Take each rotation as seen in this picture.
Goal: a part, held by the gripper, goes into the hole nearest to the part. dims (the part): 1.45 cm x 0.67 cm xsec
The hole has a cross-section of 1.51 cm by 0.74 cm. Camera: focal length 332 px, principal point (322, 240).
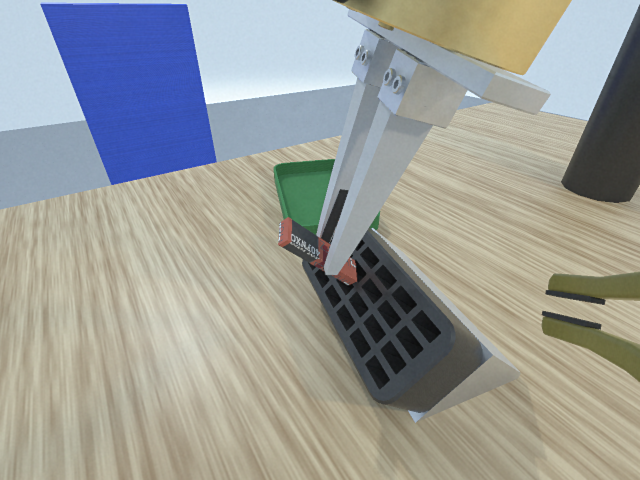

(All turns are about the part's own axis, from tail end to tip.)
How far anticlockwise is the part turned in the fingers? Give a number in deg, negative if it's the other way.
-16
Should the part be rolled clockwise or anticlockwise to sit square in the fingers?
anticlockwise
